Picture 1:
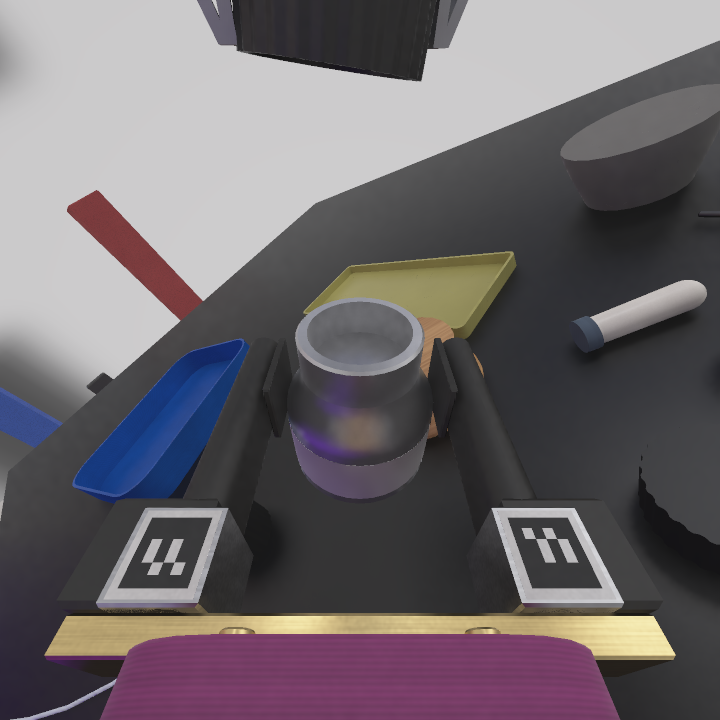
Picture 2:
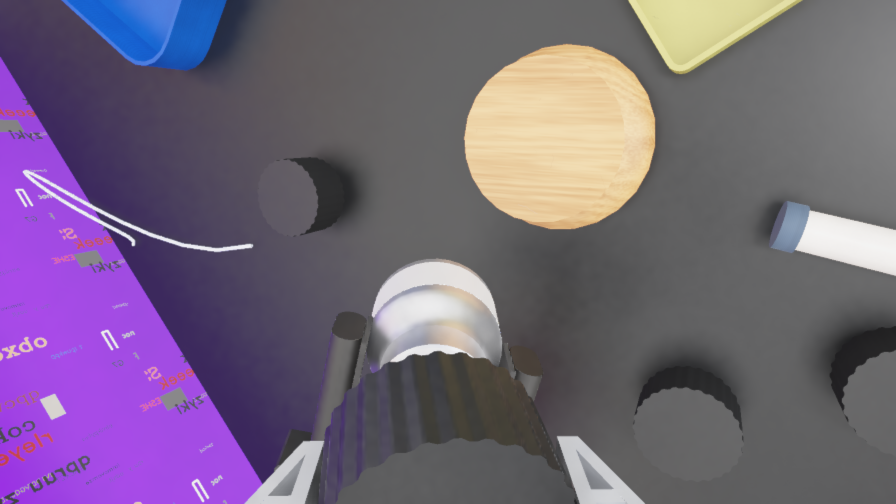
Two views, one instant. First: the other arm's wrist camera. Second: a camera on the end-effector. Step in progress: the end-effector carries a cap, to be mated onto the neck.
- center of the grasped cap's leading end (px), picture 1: [332, 67]
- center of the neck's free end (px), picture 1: [359, 329]
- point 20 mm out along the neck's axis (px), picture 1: [359, 269]
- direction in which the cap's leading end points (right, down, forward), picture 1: [-0.12, 0.76, 0.64]
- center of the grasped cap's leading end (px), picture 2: [433, 443]
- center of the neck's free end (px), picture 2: [434, 396]
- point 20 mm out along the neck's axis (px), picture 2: [433, 435]
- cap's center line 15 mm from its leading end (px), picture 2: [443, 497]
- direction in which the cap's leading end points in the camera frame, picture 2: [-0.14, -0.37, 0.92]
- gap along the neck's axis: 61.6 mm
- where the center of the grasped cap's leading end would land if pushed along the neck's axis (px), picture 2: [434, 312]
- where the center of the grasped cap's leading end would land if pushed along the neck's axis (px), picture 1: [341, 280]
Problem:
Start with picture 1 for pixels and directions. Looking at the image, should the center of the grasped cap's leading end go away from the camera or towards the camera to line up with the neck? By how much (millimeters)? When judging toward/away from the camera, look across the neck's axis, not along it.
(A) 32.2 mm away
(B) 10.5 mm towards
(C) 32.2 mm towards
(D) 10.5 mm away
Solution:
C
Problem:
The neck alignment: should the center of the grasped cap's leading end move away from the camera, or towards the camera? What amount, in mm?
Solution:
towards, 32.2 mm
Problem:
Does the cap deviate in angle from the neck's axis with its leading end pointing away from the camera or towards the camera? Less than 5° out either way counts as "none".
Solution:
none
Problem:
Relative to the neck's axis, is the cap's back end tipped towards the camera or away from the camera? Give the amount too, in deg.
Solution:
away, 1°
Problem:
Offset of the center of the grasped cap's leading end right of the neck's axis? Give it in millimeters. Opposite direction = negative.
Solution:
-6.0
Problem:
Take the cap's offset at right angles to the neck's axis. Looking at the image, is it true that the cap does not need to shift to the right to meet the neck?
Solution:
No
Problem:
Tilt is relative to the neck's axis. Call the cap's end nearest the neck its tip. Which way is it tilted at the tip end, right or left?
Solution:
left
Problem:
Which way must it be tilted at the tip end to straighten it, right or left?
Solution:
right
